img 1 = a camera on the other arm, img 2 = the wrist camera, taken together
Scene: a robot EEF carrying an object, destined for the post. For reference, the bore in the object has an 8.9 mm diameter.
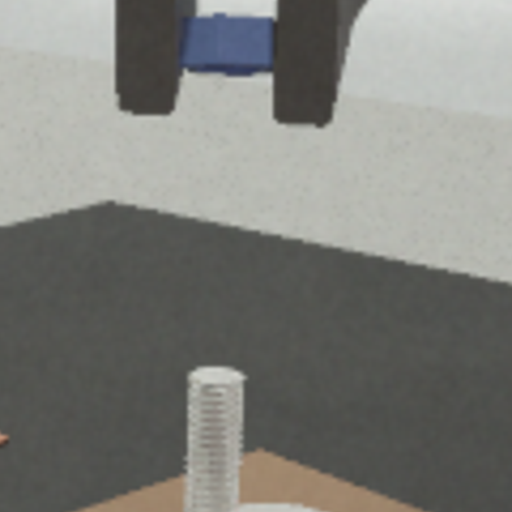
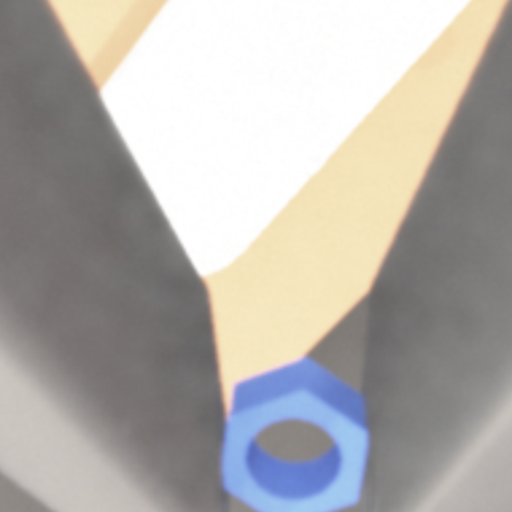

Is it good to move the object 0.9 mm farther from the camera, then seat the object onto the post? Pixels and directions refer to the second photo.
Not yet. That move goes the wrong way. Tilt the object's rear end 15° farther from the camera, pivoting on its leading end. Move the object 0.9 mm closer to the camera. Then push it straight on.
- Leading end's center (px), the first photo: [229, 70]
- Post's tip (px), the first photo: [216, 375]
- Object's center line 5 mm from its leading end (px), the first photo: [230, 34]
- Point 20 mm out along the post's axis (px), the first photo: [222, 238]
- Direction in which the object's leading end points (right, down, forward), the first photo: [-0.04, 0.99, -0.11]
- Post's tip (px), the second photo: [293, 151]
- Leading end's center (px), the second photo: [295, 423]
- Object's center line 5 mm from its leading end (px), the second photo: [294, 449]
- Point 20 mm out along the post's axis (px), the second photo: [294, 260]
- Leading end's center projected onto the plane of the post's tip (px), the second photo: [293, 157]
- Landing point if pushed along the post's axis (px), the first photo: [216, 377]
